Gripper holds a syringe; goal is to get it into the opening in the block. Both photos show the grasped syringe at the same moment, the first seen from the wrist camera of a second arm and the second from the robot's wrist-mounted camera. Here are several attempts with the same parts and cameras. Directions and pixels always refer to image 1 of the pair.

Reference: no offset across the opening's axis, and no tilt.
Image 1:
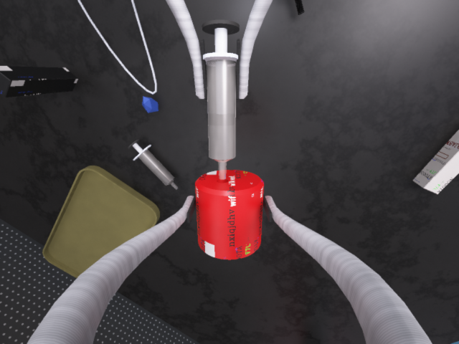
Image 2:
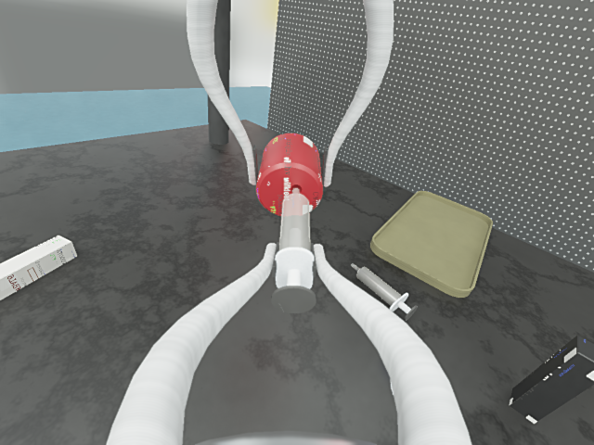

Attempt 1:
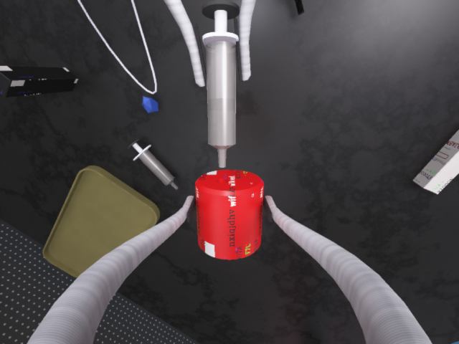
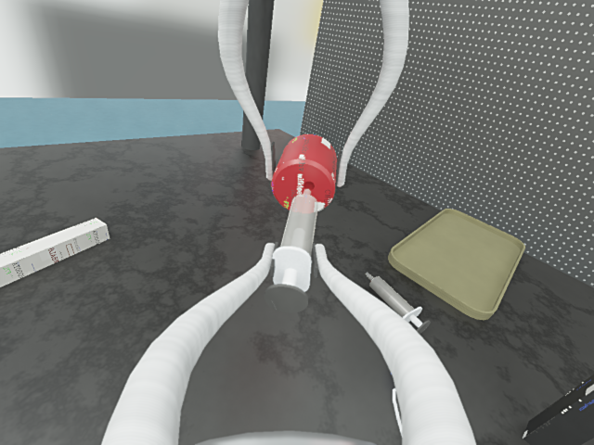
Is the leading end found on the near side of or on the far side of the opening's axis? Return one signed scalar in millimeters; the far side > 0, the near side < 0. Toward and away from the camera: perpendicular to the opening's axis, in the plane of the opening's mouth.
-1
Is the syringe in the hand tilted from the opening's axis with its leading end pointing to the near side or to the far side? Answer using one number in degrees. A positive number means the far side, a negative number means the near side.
-2
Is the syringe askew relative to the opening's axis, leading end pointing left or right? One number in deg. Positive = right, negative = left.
0
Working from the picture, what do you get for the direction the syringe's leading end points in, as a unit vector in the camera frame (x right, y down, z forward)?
[0.00, 0.96, 0.27]

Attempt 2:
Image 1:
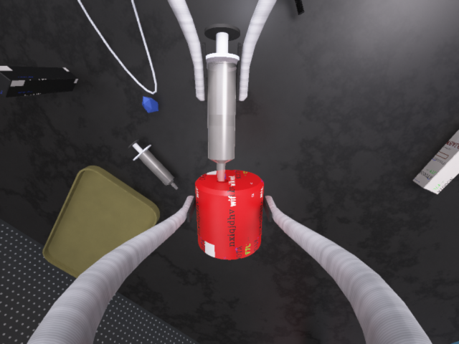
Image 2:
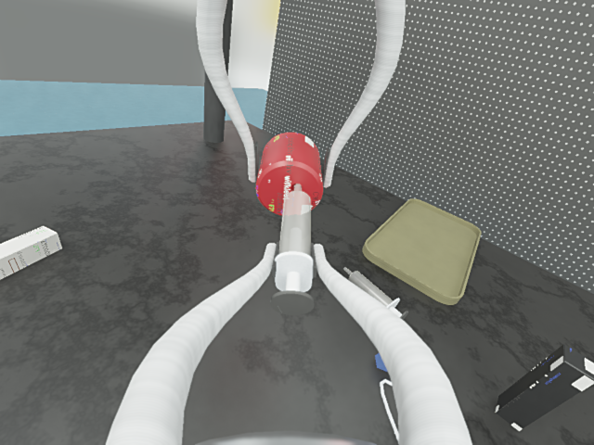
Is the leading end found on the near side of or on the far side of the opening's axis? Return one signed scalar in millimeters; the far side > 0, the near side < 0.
-2
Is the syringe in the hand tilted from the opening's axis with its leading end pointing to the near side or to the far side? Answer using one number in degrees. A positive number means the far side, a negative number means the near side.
-5
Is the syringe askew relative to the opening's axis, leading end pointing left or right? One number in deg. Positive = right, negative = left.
-1
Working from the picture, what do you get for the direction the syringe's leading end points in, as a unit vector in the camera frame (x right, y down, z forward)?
[-0.02, 0.98, 0.22]

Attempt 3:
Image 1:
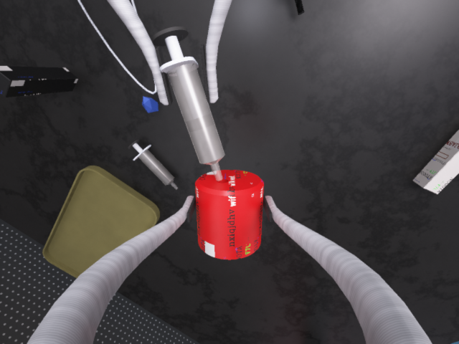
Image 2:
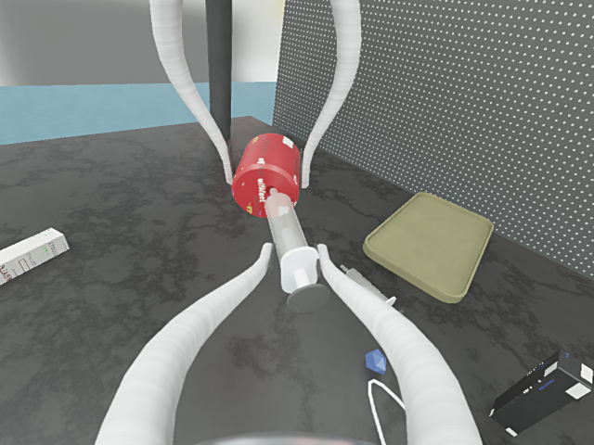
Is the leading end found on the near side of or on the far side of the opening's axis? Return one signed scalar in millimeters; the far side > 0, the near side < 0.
-1
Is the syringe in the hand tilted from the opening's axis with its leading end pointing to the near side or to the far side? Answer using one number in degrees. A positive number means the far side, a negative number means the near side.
-1
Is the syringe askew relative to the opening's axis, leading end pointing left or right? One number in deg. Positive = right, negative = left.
17
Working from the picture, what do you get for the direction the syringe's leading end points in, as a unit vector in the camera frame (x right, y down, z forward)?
[0.30, 0.91, 0.29]

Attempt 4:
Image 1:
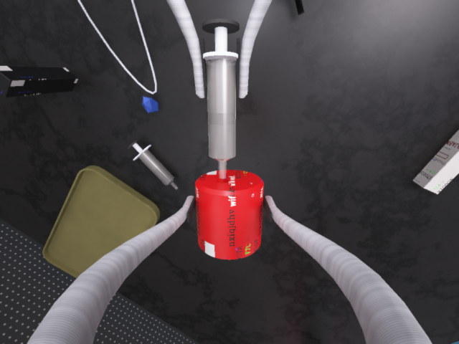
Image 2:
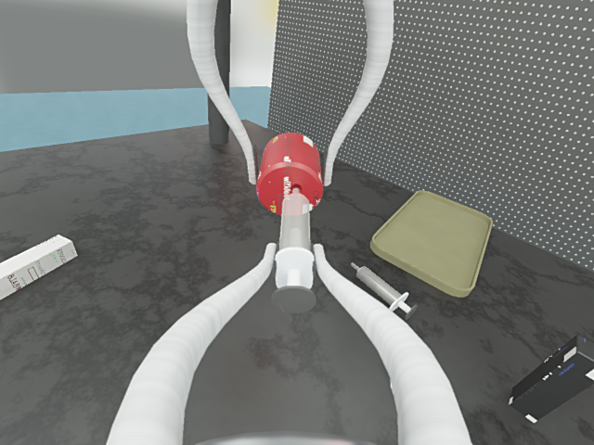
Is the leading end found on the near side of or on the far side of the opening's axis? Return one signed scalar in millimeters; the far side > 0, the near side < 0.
0
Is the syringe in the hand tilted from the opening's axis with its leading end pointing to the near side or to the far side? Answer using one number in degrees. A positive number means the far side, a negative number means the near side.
0
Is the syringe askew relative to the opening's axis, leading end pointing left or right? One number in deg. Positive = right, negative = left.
0
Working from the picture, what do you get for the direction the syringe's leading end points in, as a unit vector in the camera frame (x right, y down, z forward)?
[0.00, 0.95, 0.31]
